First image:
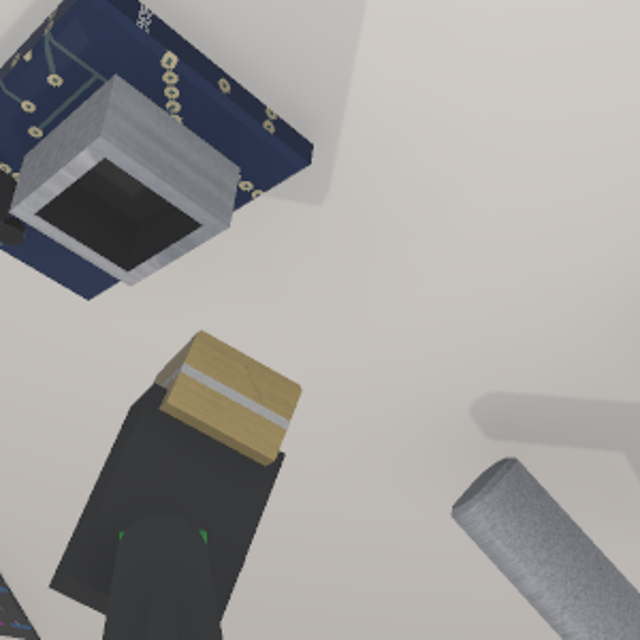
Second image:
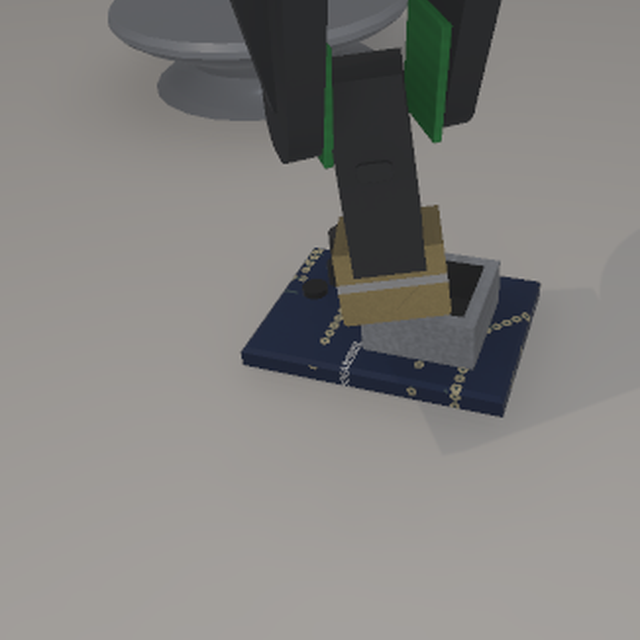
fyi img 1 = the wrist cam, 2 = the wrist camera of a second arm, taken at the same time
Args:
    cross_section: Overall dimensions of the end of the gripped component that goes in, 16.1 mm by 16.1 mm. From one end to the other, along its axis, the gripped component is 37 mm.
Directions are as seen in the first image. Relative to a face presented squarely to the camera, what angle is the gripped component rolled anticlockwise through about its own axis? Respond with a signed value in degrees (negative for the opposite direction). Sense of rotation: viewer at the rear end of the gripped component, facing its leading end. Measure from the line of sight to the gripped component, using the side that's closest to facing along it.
-14
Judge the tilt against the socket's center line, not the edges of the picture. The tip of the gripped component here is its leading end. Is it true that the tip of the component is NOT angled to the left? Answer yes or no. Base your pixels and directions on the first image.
yes
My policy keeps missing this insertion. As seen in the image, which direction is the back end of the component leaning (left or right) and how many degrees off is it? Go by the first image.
Left, 12 degrees
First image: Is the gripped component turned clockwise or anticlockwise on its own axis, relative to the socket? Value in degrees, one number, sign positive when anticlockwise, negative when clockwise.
+19
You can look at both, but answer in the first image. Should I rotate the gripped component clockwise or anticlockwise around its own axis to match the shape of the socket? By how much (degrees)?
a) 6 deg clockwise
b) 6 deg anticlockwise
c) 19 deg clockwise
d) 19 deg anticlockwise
c
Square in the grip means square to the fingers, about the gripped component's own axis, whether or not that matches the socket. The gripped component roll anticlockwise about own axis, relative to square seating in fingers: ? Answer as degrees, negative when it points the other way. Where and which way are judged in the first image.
-23
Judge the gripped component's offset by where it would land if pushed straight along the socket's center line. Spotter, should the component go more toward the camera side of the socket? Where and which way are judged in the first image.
Yes
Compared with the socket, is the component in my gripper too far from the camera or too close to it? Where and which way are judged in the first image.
It's too far from the camera.
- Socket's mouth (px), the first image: (117, 219)
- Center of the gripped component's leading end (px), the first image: (228, 377)
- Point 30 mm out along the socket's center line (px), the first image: (72, 418)
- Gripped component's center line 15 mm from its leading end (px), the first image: (189, 469)
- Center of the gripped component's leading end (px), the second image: (397, 297)
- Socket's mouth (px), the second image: (432, 284)
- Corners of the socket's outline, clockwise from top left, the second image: (403, 253), (484, 266), (463, 317), (376, 302)
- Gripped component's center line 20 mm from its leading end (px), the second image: (380, 178)
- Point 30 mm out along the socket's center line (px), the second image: (429, 140)
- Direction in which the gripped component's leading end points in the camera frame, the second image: [0.14, 0.90, 0.40]
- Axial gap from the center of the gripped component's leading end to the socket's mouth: 13.5 mm
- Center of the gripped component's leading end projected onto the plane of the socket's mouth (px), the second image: (401, 361)
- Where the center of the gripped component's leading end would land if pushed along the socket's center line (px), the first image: (241, 295)
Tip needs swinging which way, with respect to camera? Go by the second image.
Away from the camera.
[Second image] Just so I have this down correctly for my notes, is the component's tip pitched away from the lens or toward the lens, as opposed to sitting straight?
Toward
